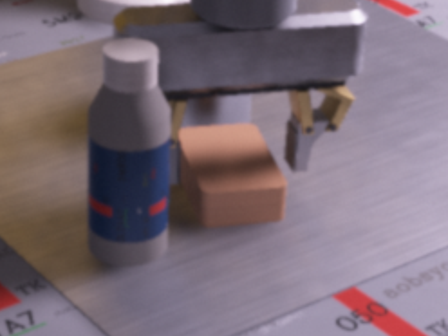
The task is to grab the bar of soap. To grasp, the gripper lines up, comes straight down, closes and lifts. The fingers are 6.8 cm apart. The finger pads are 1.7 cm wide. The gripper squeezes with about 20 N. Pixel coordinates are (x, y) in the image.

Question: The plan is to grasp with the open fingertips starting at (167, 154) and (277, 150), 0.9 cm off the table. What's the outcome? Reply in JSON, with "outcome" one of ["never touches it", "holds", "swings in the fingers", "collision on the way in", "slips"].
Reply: {"outcome": "holds"}
